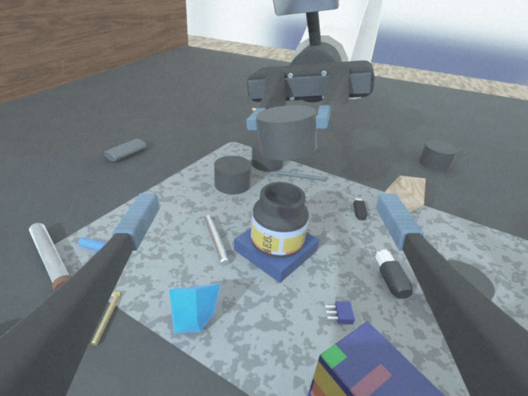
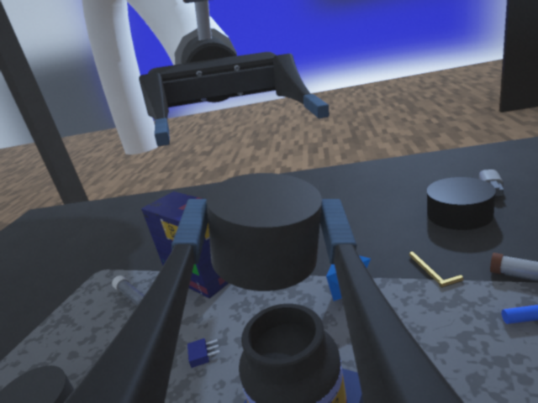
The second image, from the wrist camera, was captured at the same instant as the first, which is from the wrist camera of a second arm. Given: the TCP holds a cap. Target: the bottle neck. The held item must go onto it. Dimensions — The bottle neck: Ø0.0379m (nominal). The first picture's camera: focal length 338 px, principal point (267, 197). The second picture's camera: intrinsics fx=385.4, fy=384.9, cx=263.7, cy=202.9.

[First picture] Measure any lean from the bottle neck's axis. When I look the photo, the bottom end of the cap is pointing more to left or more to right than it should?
right
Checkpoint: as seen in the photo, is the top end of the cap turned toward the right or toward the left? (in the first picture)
left
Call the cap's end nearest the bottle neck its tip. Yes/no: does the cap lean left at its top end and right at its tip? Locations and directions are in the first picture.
yes
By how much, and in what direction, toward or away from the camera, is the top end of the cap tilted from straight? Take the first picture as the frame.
4° away from the camera
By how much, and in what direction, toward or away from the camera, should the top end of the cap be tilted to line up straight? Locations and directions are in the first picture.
4° toward the camera
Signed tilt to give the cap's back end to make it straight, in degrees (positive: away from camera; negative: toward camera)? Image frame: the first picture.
-4°
